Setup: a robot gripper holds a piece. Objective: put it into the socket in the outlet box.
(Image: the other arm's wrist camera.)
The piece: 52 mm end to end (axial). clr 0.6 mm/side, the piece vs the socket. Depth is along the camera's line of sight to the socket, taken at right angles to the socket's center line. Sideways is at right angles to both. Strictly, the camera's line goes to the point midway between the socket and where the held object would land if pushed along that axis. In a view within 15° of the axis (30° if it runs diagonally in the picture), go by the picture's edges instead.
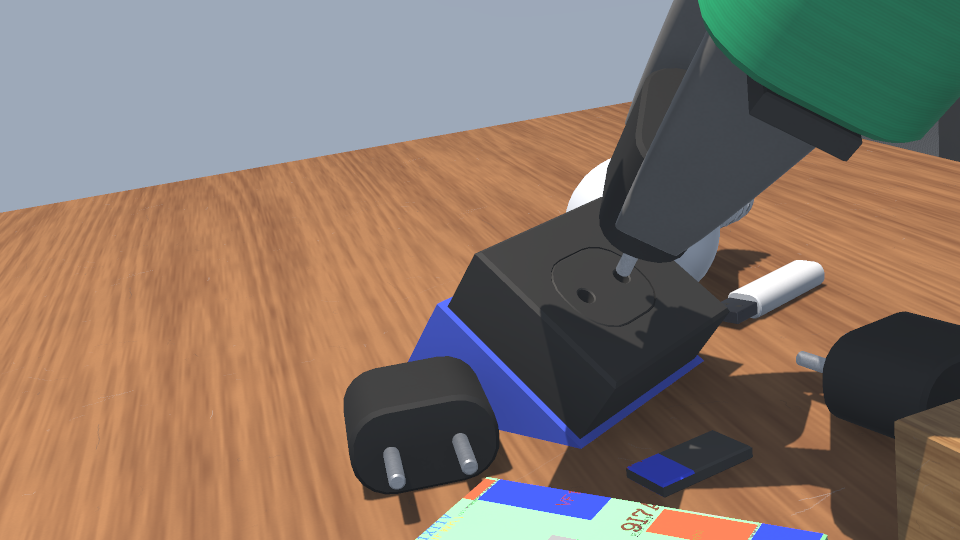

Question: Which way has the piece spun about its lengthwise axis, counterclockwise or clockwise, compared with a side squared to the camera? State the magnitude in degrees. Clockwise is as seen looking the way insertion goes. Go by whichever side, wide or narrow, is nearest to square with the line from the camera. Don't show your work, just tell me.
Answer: counterclockwise, 13°

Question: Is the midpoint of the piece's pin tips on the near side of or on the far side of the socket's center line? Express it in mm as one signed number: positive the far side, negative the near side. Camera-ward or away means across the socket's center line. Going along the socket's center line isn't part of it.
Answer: -2.1

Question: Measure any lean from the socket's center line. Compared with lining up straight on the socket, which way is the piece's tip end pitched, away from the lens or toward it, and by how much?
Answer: Away from the lens, 13°

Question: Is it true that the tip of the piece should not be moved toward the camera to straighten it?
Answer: No

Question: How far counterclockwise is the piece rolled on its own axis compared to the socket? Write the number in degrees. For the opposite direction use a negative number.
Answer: +35

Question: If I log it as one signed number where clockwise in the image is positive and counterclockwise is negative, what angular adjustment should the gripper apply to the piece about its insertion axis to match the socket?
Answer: 35°

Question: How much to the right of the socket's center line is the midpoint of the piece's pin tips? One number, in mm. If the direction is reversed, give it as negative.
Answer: -0.6

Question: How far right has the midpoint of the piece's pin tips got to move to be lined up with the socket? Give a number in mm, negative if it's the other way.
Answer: +0.6

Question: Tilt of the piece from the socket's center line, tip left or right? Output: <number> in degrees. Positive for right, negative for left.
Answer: +4

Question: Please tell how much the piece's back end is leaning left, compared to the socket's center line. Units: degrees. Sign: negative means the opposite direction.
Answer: +4

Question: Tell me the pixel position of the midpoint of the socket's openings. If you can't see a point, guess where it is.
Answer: [604, 285]

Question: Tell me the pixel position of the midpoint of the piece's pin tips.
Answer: [626, 247]

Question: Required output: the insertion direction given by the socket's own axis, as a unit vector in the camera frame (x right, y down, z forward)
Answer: [-0.36, 0.69, 0.62]

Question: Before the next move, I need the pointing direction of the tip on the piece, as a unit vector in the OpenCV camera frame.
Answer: [-0.21, 0.60, 0.77]

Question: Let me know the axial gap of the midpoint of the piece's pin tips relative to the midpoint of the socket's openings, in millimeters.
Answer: 17.4 mm

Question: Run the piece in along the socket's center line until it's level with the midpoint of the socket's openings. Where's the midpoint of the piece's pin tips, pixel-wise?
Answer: [600, 287]
